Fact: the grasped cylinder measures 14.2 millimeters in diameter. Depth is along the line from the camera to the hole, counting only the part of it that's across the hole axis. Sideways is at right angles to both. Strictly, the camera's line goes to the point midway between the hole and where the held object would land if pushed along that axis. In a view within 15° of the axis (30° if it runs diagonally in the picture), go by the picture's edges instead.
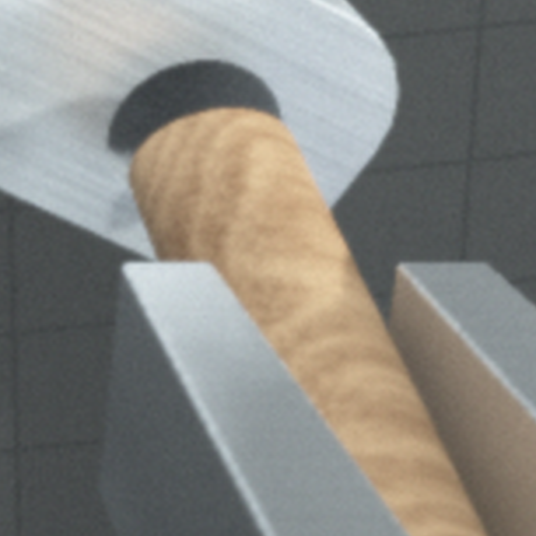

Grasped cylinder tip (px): [211, 164]
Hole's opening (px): [194, 135]
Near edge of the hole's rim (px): [152, 74]
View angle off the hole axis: 38 deg
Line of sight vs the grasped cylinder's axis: 53 deg
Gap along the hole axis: 4.1 mm
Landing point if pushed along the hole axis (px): [193, 138]
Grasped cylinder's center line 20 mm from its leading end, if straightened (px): [311, 312]
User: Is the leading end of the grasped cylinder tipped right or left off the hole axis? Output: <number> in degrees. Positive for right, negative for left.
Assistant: 9
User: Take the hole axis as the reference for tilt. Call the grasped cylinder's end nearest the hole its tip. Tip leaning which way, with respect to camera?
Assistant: Toward the camera.
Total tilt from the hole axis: 16 deg
